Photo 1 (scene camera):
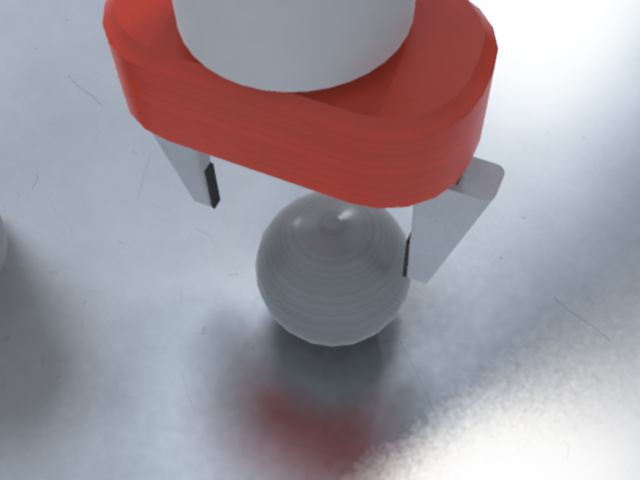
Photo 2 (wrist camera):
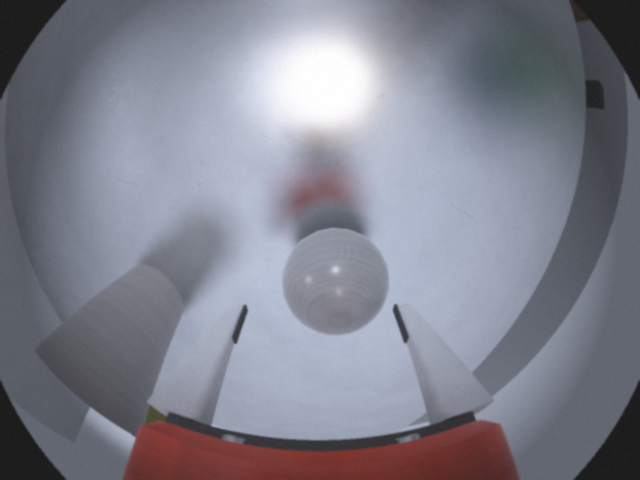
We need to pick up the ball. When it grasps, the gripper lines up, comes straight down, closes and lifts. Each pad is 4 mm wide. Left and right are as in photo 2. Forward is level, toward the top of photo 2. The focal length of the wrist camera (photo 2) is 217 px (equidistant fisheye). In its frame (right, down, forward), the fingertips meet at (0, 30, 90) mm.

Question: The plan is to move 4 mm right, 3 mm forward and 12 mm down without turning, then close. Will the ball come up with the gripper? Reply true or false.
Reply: true

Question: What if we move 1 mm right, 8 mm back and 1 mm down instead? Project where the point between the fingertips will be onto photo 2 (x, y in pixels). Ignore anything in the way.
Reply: (322, 320)

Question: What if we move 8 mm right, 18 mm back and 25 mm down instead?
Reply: (333, 301)

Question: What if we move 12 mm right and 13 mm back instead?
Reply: (344, 328)

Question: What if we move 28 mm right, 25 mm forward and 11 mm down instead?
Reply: (385, 246)
